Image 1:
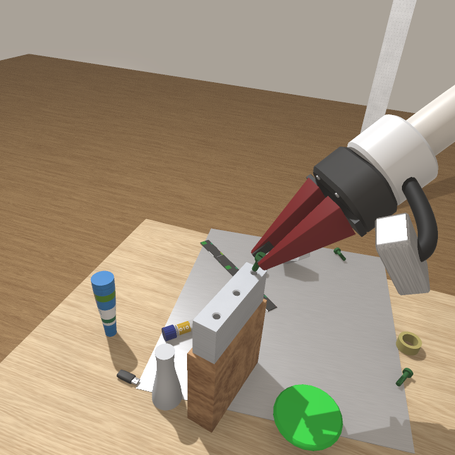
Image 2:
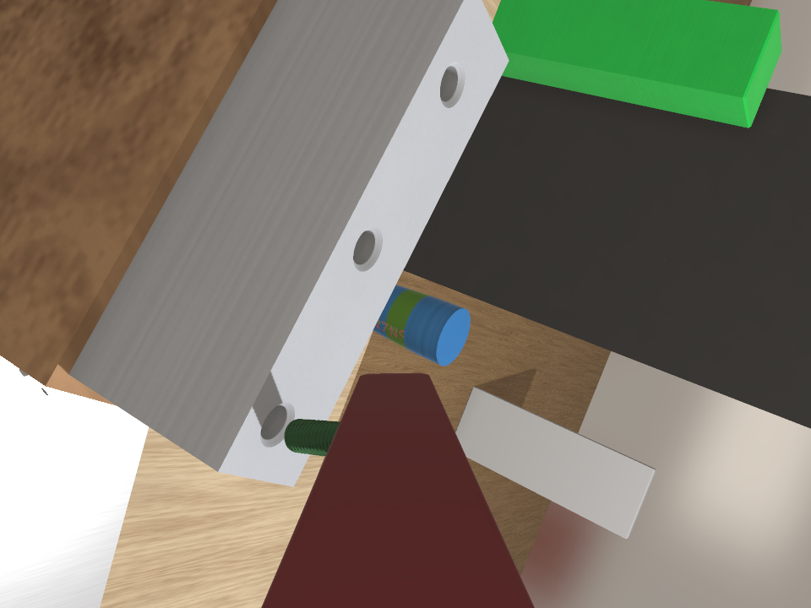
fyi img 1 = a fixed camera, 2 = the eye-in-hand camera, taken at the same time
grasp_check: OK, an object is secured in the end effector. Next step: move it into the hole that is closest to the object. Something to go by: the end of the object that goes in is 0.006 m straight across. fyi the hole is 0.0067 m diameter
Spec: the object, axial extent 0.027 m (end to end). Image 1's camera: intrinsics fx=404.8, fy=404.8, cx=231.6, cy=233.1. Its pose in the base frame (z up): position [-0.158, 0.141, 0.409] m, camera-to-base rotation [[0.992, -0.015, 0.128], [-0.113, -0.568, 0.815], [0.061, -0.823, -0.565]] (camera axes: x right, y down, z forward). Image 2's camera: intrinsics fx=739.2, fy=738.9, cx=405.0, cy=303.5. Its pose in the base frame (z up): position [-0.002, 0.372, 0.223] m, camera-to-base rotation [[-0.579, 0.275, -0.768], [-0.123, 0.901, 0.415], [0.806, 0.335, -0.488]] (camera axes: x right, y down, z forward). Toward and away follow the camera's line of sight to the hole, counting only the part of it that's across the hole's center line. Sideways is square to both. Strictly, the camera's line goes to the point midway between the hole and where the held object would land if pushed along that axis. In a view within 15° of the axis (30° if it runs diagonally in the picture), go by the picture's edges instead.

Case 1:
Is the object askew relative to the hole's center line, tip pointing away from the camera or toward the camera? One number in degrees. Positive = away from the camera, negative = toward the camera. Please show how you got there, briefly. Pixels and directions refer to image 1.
Tip at x=254, y=269
20 mm back along its center line: x=259, y=260
If it were straight, that would be at x=256, y=253
The difference has a component of 5.0 px toward the camera
At about 0.63 px/mm, that's 5.0 / 0.63 = 7.9 mm
Its back end leans asin(7.9 / 20) = 23° that way, so its tip points away from the camera
So: 23
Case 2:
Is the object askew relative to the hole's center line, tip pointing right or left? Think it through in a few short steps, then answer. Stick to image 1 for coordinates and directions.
Tip at x=254, y=269
20 mm back along its center line: x=259, y=260
If it were straight, that would be at x=256, y=253
The difference has a component of 4.1 px right
At about 1.03 px/mm, that's 4.1 / 1.03 = 4.0 mm
Its back end leans asin(4.0 / 20) = 12° that way, so its tip points left
So: Left
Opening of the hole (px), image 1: x=254, y=272
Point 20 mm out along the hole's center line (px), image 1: x=256, y=256
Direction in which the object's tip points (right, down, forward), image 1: [-0.20, 0.49, 0.85]
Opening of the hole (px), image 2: x=278, y=424
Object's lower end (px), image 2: x=296, y=435
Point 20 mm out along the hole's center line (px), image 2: x=365, y=474
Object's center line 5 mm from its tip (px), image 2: x=314, y=437
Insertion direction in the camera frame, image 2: [-0.81, -0.33, 0.49]
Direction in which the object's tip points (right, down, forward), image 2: [-0.72, 0.06, 0.69]
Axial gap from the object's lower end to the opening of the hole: 4.5 mm
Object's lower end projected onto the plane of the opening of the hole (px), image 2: x=278, y=424
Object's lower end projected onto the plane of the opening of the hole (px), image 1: x=254, y=272
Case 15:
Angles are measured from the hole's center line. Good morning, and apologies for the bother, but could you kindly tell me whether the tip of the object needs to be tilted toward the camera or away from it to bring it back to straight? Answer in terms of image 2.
Toward
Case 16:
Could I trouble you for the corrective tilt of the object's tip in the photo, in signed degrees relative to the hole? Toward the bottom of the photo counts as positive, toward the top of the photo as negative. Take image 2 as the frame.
-14°
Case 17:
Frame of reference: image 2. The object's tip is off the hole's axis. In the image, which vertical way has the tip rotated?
Down
